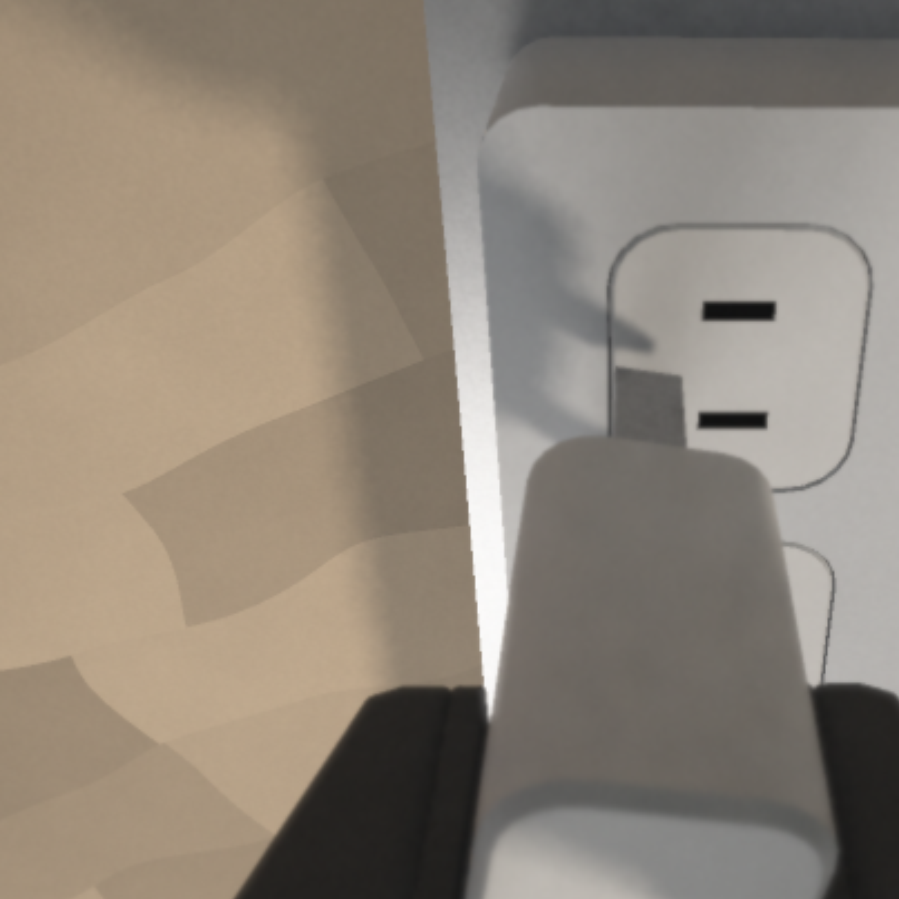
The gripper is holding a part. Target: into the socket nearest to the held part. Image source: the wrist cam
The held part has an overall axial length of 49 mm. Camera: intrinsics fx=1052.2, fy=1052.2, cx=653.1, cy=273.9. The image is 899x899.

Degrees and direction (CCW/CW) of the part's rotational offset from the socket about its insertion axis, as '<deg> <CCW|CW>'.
9.7 CW
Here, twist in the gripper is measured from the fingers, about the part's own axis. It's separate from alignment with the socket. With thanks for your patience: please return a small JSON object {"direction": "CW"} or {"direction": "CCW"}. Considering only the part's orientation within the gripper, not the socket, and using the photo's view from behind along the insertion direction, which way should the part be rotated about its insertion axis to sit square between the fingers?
{"direction": "CCW"}
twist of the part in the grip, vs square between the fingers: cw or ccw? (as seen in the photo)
cw
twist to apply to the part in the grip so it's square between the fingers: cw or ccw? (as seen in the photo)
ccw
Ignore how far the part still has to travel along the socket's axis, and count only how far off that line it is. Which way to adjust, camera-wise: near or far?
Near.
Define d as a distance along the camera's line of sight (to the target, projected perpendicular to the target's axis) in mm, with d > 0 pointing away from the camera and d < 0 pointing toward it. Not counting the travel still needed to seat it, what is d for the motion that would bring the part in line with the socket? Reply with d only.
-4
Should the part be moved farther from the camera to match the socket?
No
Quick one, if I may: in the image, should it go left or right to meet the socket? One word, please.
right
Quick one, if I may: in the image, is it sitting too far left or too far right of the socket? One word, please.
left
